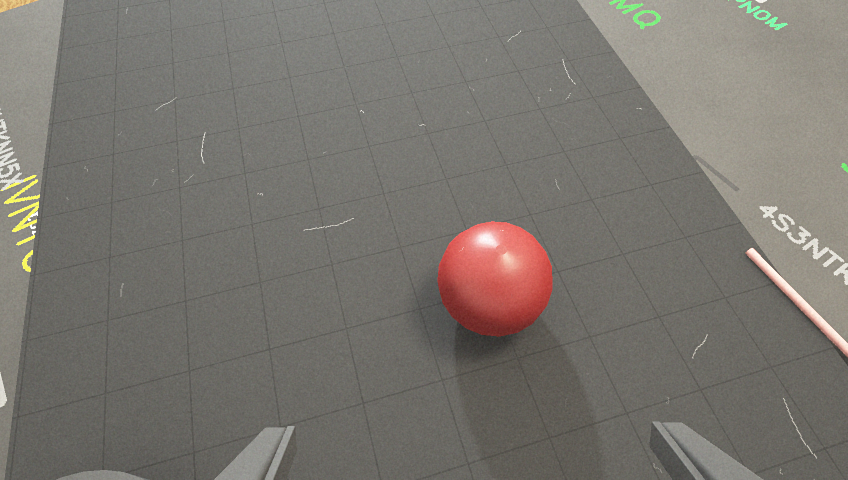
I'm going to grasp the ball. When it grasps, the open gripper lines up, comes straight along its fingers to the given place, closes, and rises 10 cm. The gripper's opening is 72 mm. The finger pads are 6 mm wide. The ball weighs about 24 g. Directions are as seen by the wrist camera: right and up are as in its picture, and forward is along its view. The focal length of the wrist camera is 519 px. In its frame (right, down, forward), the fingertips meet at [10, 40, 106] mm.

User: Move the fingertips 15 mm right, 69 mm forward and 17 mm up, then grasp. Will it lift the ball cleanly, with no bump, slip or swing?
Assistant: No.
